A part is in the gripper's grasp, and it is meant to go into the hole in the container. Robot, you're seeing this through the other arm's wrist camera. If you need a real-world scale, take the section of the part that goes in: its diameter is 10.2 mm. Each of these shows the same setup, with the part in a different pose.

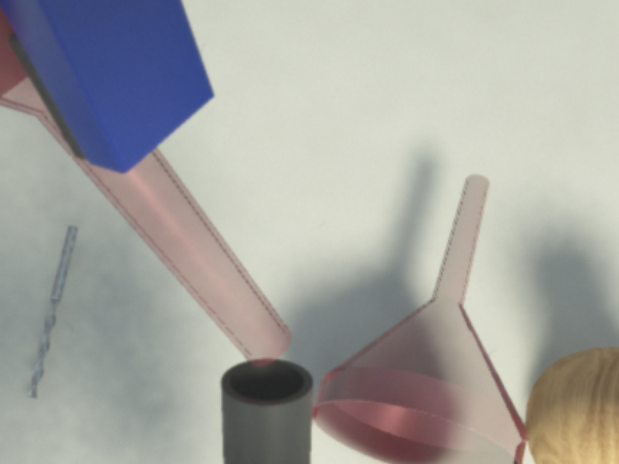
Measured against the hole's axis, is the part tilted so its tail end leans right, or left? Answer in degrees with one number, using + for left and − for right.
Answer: +32
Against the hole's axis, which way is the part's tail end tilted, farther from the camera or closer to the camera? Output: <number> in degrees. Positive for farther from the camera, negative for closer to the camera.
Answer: -11
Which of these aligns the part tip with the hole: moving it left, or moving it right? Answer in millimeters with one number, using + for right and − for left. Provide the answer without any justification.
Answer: 0

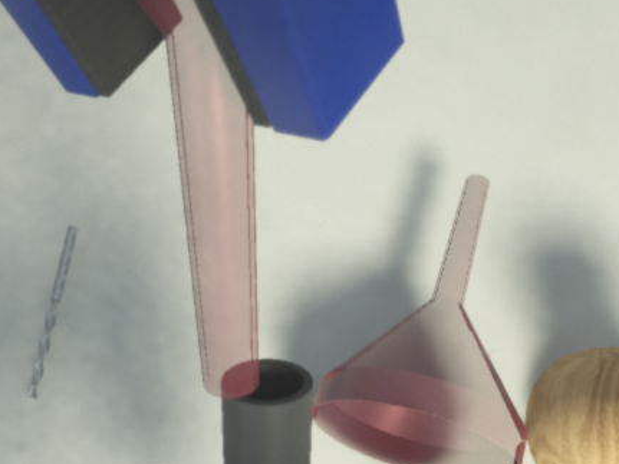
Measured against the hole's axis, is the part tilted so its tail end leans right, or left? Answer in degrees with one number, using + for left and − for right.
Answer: +2
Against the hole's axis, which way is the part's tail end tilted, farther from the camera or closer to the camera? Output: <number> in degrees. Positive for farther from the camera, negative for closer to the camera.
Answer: -3
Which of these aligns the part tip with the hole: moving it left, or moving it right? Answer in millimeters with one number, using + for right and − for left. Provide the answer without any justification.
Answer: +5
